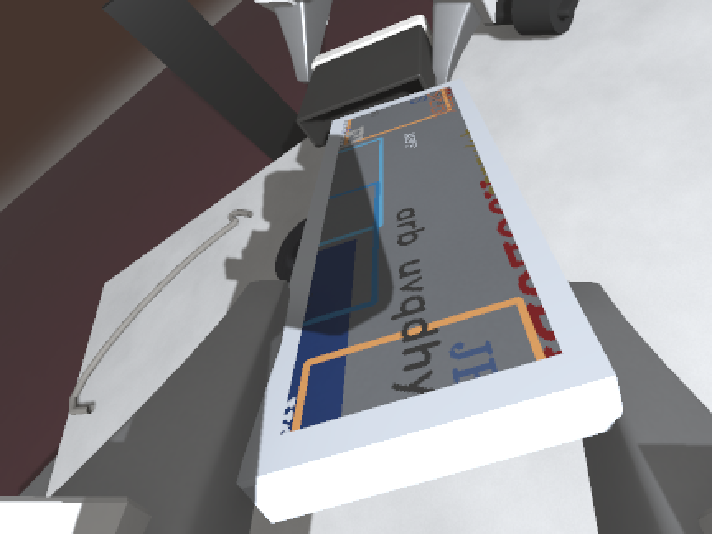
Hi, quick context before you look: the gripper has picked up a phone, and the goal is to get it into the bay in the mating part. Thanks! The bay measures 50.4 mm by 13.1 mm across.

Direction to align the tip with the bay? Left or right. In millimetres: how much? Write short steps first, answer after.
Tip at [400, 110], bay at [364, 114]
Gap along the axis ≈ 11.4 mm
Pushed straight in, it lands at [402, 92]
Its miss has a component of 34.1 px right
Scale that way ≈ 2.68 px/mm
Offset = 34.1 / 2.68 = 12.7 mm
Answer: left, 12.7 mm
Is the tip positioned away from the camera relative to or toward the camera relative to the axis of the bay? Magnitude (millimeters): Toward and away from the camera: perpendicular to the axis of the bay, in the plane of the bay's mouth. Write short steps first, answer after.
Tip at [400, 110], bay at [364, 114]
Gap along the axis ≈ 11.4 mm
Pushed straight in, it lands at [402, 92]
Its miss has a component of 26.5 px toward the camera
Scale that way ≈ 2.15 px/mm
Offset = 26.5 / 2.15 = 12.3 mm
Answer: toward, 12.3 mm
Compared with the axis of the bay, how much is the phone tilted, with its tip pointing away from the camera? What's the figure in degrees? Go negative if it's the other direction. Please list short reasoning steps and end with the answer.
Tip at [400, 110]
50 mm back along its center line: [407, 183]
If it were straight, that would be at [393, 224]
The difference has a component of 36.3 px toward the camera
At about 2.61 px/mm, that's 36.3 / 2.61 = 13.9 mm
Its back end leans asin(13.9 / 50) = 16° that way, so its tip points away from the camera
Answer: 16
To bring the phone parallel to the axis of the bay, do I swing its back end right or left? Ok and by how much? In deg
left, 2°
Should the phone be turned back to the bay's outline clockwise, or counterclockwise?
counterclockwise
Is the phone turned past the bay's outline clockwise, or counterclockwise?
clockwise
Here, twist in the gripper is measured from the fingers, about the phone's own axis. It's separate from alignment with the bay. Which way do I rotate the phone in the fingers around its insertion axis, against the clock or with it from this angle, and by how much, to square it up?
With the clock, 18°
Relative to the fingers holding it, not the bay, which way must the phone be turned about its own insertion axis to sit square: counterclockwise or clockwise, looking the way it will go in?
Clockwise
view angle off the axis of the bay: 38°
